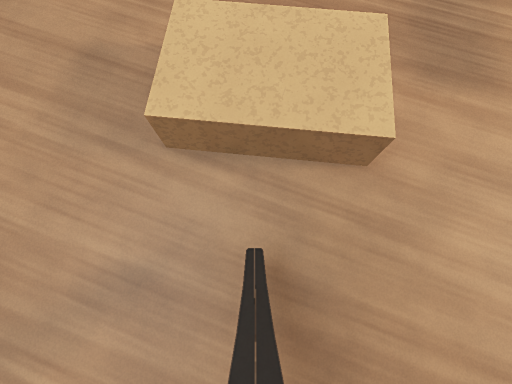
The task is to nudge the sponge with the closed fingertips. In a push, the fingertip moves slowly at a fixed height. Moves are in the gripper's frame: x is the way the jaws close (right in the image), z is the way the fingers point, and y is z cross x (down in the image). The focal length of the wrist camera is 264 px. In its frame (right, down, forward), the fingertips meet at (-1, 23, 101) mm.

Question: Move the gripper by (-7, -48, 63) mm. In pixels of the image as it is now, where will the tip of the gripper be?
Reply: (238, 80)

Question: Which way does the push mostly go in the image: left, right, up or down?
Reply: up

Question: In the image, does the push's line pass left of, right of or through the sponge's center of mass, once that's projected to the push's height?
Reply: Left of it

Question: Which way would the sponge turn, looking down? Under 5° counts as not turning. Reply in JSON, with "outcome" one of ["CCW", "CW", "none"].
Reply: {"outcome": "CW"}

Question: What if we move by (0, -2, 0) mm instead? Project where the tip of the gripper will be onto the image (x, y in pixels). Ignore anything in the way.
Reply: (254, 248)

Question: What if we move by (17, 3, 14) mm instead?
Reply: (294, 233)

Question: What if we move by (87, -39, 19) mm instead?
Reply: (496, 133)
